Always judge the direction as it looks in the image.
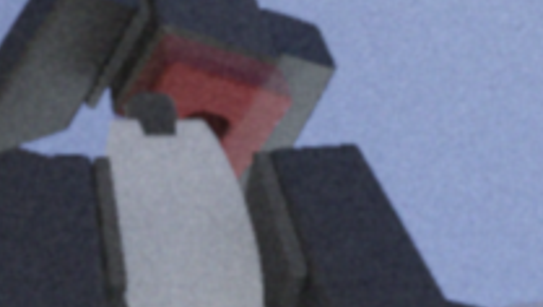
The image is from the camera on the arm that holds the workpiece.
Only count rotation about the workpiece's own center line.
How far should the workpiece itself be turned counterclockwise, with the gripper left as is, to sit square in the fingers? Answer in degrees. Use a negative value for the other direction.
1
